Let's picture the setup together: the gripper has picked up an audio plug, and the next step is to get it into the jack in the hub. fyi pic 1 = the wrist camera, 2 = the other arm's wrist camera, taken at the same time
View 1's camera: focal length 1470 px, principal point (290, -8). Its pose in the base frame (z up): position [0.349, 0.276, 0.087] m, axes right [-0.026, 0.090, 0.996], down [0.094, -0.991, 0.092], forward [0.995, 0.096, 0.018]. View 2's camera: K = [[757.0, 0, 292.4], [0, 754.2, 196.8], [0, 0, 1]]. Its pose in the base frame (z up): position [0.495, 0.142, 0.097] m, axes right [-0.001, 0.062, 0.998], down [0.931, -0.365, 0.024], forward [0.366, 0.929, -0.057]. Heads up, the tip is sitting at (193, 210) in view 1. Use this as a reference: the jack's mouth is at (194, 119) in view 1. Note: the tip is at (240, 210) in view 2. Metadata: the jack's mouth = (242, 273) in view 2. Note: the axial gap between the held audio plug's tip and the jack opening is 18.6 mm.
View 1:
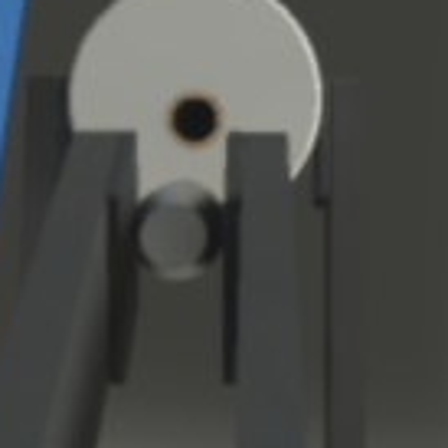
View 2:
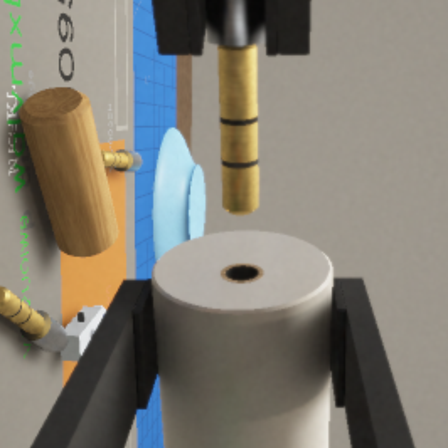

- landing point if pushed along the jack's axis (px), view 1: (198, 203)
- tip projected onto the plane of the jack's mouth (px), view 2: (242, 302)
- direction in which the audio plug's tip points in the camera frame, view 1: [-0.03, 0.10, 0.99]
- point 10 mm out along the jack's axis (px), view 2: (241, 227)
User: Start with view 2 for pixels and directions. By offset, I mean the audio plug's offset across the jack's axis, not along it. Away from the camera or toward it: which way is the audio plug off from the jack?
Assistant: toward
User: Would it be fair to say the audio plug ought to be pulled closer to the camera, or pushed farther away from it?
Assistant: pushed
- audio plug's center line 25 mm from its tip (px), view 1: (185, 221)
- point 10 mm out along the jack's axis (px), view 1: (192, 119)
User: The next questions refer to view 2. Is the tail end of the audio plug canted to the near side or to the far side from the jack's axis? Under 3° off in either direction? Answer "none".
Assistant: none
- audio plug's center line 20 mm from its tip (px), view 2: (238, 100)
